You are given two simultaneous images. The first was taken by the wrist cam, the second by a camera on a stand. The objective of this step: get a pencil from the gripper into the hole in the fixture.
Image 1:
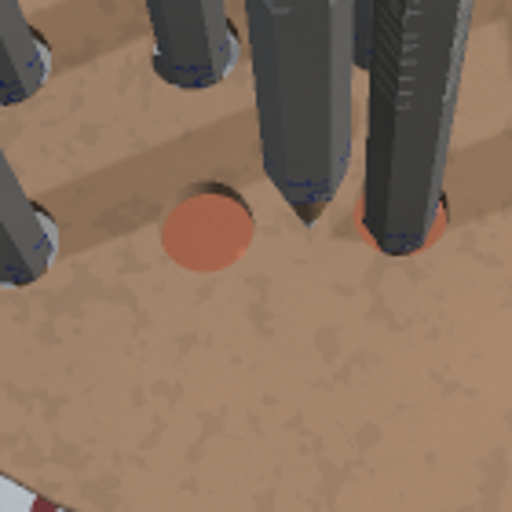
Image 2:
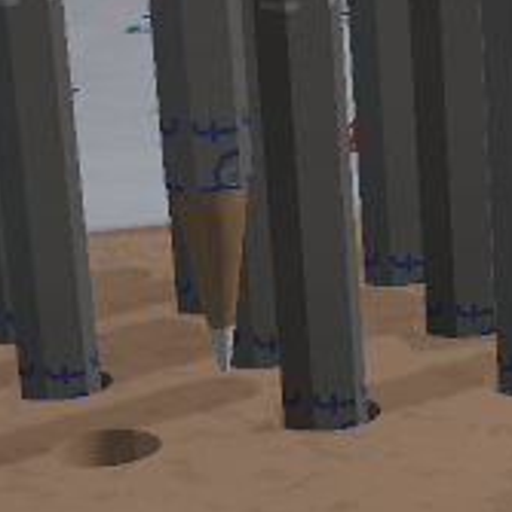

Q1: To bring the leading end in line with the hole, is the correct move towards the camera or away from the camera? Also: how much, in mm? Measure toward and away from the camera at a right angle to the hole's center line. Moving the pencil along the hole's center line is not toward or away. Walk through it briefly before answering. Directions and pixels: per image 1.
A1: Image 1: leading end at (309, 224), hole at (205, 226)
Image 2: leading end at (224, 370), hole at (105, 448)
Let g be the gap along the axis, d the offset away from image 1's camera, and s the offset to the right in image 1
s ≈ 13.4 mm
In image 1 it looks -2.8 mm out along the axis: 0.31 g + 0.95 d - 0.09 s = -2.8
In image 2 it looks 7.3 mm out along the axis: 0.95 g + 0.32 d + 0.08 s = 7.3
Solving: g = 8.0 mm, d = -4.3 mm
=> 4.3 mm away
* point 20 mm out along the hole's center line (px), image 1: (194, 176)
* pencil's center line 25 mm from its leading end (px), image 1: (306, 157)
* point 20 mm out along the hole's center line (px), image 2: (88, 278)
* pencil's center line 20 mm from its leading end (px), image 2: (210, 197)
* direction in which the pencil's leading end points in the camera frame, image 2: [0.09, 0.94, 0.33]
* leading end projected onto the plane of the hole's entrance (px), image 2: (230, 439)
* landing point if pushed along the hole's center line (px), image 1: (310, 243)
